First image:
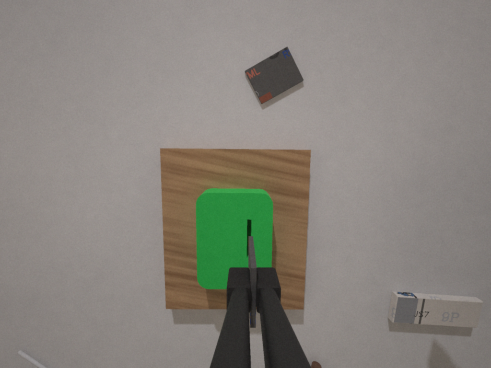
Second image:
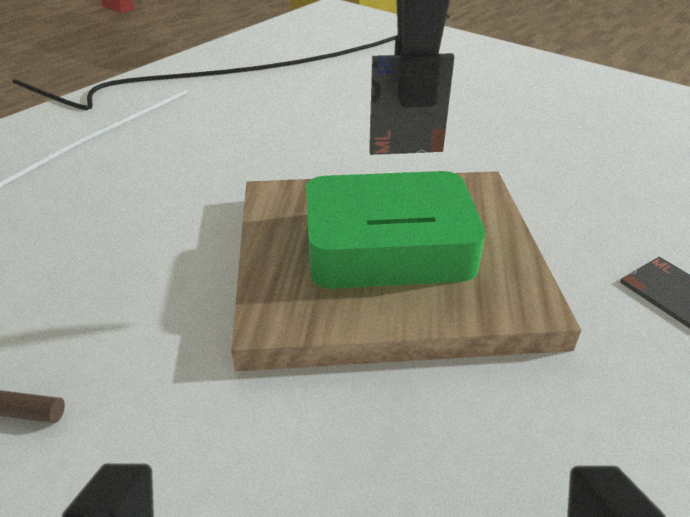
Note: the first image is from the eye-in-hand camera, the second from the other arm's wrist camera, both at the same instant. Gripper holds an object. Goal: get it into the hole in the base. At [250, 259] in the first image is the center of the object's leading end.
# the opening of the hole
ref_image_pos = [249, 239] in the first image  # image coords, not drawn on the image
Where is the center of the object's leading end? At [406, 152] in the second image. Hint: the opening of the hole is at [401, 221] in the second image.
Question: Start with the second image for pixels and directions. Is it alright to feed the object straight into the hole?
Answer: Yes. It's lined up and straight, so slide it straight in.
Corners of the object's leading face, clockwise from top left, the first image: [248, 236], [252, 236], [252, 281], [248, 281]
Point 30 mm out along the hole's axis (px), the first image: [250, 261]
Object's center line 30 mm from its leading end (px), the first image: [253, 295]
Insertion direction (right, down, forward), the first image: [-0.01, -0.13, 0.99]
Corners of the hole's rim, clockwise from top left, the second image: [366, 220], [434, 217], [435, 221], [367, 224]
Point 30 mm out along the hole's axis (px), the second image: [406, 146]
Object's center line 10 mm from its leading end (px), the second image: [408, 124]
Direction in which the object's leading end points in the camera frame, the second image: [0.00, 0.76, 0.64]
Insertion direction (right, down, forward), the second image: [0.00, 0.77, 0.64]
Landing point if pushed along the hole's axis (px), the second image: [400, 221]
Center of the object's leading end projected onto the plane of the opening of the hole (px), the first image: [249, 239]
